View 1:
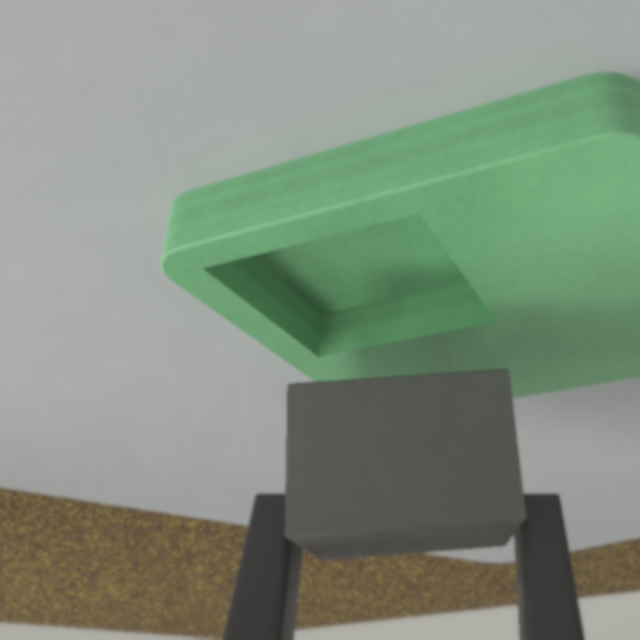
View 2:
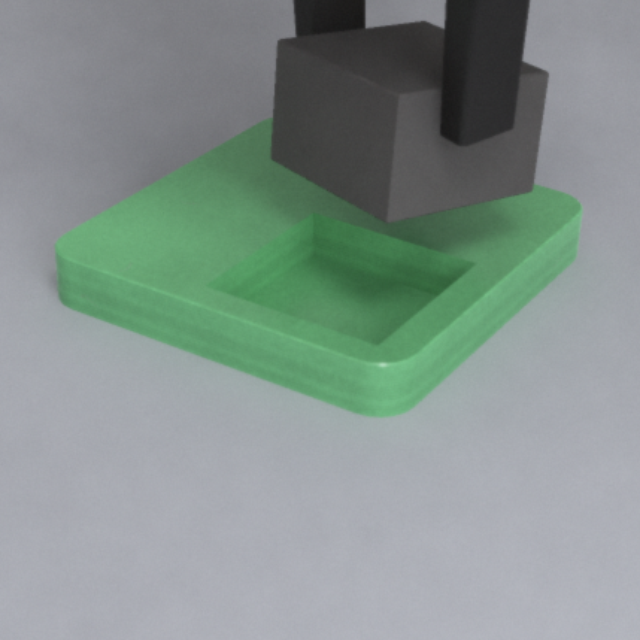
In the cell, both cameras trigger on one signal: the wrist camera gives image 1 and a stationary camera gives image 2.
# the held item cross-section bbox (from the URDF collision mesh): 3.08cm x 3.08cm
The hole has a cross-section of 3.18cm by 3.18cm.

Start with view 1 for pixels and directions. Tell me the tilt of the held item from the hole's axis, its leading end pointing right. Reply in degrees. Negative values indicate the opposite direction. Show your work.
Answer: Leading end at (403, 405)
20 mm back along its center line: (410, 539)
If it were straight, that would be at (404, 537)
The difference has a component of 6.3 px right
At about 6.91 px/mm, that's 6.3 / 6.91 = 0.9 mm
Its rear end leans asin(0.9 / 20) = 3° that way, so its leading end points left
Answer: -3
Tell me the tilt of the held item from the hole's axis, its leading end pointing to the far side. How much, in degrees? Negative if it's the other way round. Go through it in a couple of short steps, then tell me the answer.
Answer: If it were straight, the held item would be seen about 69° from end-on
It's seen about 74° from end-on
Its rear end leans 74 - 69 = 5° to the far side, so its leading end points to the near side
Answer: -5
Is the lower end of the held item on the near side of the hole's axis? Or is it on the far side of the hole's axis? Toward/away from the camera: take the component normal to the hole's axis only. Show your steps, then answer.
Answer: View 1: leading end at (403, 405), hole at (360, 296)
View 2: leading end at (400, 176), hole at (343, 274)
Let g be the gap along the axis, d the offset away from view 1's camera, and s the offset to the right in view 1
s ≈ 6.6 mm
In view 1 it looks 16.9 mm out along the axis: 0.87 g + 0.48 d - 0.02 s = 16.9
In view 2 it looks 8.8 mm across the axis (right is positive): 0.83 d - 0.56 s = 8.8
Solving: g = 11.3 mm, d = 15.1 mm
Answer: far side
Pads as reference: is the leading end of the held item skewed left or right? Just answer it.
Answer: left
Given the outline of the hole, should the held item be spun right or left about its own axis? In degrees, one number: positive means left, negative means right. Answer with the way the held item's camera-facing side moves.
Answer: 21
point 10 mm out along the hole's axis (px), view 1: (359, 359)
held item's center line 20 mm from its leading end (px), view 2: (412, 57)
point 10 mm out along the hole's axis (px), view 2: (345, 218)
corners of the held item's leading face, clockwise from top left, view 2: (270, 160), (413, 134), (532, 192), (386, 224)
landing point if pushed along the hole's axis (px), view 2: (397, 237)
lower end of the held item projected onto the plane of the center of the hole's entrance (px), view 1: (403, 341)
